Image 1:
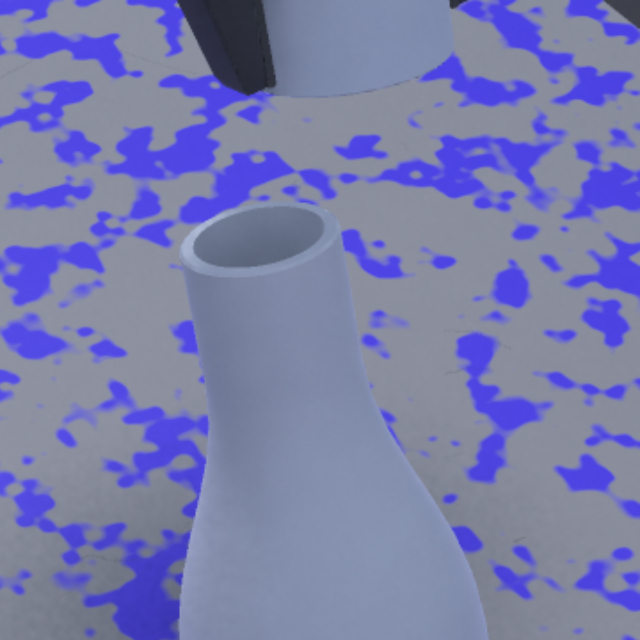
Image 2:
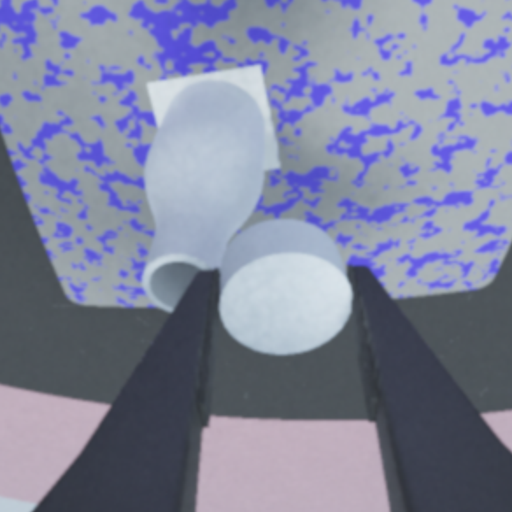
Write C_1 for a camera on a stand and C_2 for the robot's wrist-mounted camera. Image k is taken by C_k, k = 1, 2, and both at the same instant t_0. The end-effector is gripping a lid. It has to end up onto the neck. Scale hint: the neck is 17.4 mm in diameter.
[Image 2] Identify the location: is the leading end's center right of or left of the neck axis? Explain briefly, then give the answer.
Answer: Leading end at [281, 269], neck at [181, 286]
Gap along the axis ≈ 9.1 mm
Pushed straight on, it lands at [280, 242]
Its miss has a component of 94.4 px right
Scale that way ≈ 4.75 px/mm
Offset = 94.4 / 4.75 = 19.9 mm
Answer: right

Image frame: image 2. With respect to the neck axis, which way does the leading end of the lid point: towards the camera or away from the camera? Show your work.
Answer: Leading end at [281, 269]
10 mm back along its center line: [285, 301]
If it were straight, that would be at [282, 303]
The difference has a component of 2.4 px towards the camera
At about 4.15 px/mm, that's 2.4 / 4.15 = 0.6 mm
Its rear end leans asin(0.6 / 10) = 3° that way, so its leading end points away from the camera
Answer: away

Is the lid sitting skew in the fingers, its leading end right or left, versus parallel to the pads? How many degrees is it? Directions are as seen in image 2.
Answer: left, 4°

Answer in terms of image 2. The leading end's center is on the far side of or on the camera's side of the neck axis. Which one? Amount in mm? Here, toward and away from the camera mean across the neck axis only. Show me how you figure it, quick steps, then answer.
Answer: Image 2: leading end at [281, 269], neck at [181, 286]
Image 1: leading end at [348, 61], neck at [258, 236]
Let g be the gap along the axis, d the offset away from image 2's camera, and s the offset to the right in image 2
s ≈ 19.8 mm
In image 2 it looks -6.9 mm out along the axis: 0.65 g + 0.75 d - 0.09 s = -6.9
In image 1 it looks 17.2 mm out along the axis: 0.9 g - 0.4 d + 0.16 s = 17.2
Solving: g = 9.1 mm, d = -14.7 mm
Answer: camera's side, 14.7 mm

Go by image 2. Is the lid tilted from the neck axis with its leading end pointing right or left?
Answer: left

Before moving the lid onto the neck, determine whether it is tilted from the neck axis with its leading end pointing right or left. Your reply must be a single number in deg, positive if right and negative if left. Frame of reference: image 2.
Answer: -3

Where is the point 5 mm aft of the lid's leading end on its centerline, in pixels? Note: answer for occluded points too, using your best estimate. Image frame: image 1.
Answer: [343, 19]

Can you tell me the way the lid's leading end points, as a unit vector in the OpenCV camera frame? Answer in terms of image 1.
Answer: [0.20, 0.89, 0.41]

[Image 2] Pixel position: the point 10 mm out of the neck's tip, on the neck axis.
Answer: [175, 317]

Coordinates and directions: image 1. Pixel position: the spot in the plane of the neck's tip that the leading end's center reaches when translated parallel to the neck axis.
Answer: [360, 135]
